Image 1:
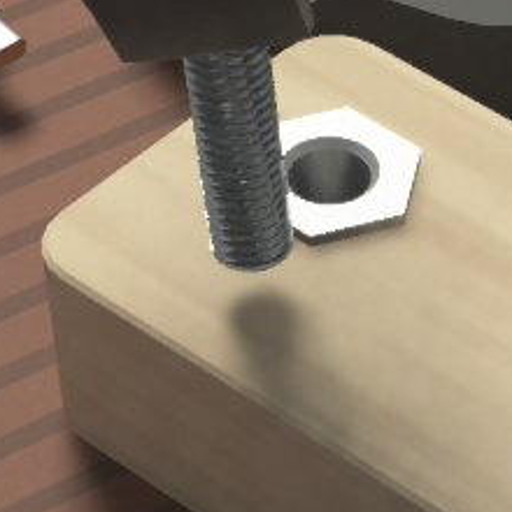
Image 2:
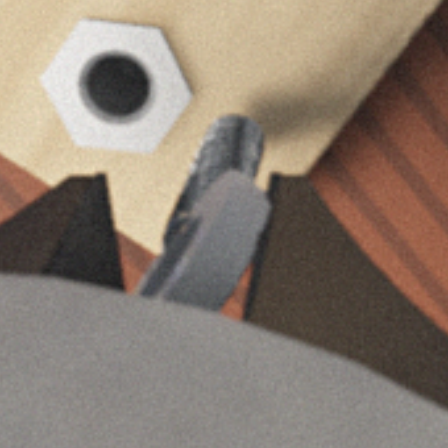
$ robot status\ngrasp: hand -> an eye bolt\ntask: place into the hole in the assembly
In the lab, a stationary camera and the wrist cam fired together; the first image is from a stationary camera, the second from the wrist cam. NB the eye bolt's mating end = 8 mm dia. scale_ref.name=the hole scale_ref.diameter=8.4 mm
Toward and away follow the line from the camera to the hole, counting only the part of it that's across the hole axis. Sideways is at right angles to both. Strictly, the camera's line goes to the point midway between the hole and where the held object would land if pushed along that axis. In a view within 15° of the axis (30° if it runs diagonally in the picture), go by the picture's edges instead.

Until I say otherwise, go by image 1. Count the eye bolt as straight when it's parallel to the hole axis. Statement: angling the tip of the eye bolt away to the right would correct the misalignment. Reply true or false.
false

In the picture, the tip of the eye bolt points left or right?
right

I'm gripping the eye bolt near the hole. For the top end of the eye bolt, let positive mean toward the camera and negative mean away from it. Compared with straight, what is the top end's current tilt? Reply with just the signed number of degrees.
-3.6

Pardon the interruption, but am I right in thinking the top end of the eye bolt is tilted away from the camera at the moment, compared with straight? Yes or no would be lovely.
Yes

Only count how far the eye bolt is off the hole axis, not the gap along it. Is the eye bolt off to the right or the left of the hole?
It's off to the left.

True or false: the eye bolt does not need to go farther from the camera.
False

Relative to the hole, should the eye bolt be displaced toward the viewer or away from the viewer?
Away from the viewer
